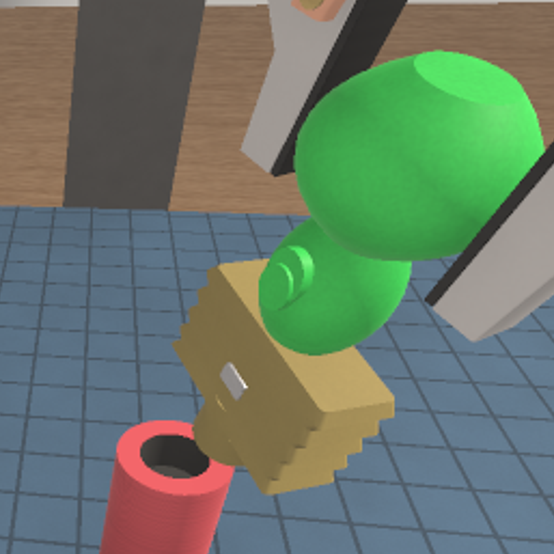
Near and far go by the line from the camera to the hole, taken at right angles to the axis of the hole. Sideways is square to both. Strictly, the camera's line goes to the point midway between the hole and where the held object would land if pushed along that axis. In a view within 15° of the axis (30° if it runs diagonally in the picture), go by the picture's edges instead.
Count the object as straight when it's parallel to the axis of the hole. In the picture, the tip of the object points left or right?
left
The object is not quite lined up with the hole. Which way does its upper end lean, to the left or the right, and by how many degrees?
To the right, 11°
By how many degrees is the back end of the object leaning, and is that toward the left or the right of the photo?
11°, toward the right.
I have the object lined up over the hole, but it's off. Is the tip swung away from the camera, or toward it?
Away from the camera.
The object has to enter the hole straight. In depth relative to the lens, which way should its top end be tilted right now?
Away from the lens
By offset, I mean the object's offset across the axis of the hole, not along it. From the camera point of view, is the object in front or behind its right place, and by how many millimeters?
In front, 3 mm
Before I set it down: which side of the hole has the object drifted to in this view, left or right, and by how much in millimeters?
Right, 10 millimeters
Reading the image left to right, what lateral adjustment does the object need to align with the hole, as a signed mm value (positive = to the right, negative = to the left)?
-10 mm
